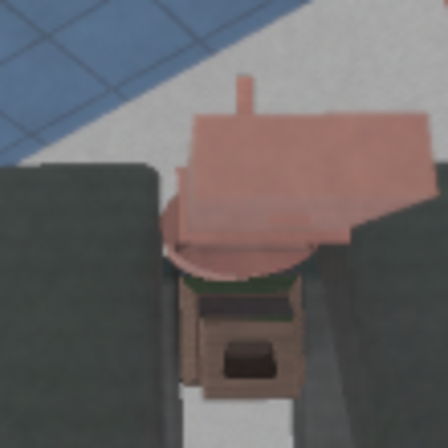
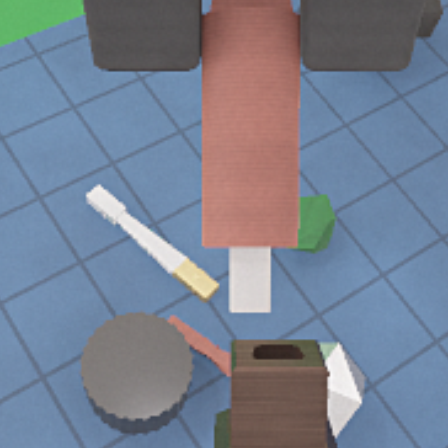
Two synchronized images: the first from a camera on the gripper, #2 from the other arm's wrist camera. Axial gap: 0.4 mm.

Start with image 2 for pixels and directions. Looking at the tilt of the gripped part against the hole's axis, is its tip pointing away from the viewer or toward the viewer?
toward
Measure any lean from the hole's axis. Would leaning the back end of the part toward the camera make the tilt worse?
No
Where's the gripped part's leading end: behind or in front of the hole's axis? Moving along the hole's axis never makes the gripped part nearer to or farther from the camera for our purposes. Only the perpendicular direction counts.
behind
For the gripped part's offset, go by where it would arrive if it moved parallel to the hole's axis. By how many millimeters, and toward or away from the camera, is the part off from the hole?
9 mm away from the camera.
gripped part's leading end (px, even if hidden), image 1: (221, 244)
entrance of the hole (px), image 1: (249, 359)
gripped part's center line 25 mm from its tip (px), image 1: (239, 226)
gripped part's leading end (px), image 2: (249, 310)
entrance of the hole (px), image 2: (277, 352)
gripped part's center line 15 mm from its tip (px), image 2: (250, 159)
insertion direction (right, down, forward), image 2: [0.00, 0.95, 0.31]
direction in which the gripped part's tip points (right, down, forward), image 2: [0.00, 1.00, 0.09]
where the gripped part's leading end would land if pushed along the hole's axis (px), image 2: (249, 314)
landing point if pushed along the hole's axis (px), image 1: (220, 243)
